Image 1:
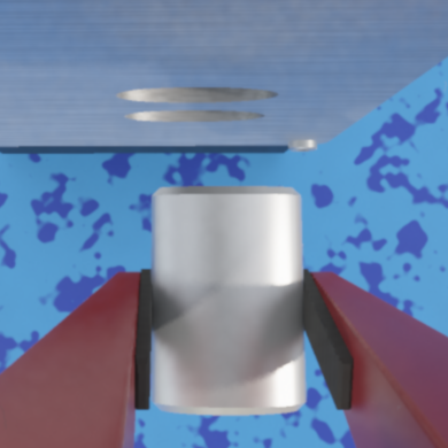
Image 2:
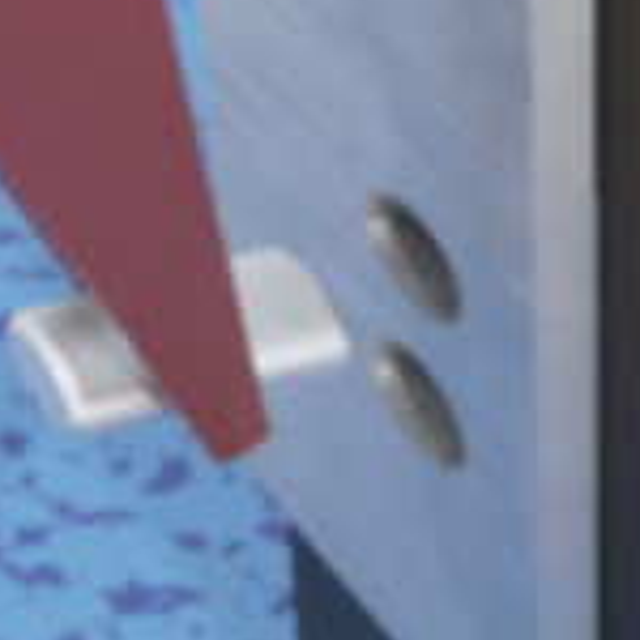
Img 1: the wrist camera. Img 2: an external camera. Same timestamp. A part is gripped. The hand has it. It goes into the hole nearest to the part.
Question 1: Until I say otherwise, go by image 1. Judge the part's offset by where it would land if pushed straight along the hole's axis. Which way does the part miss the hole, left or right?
right
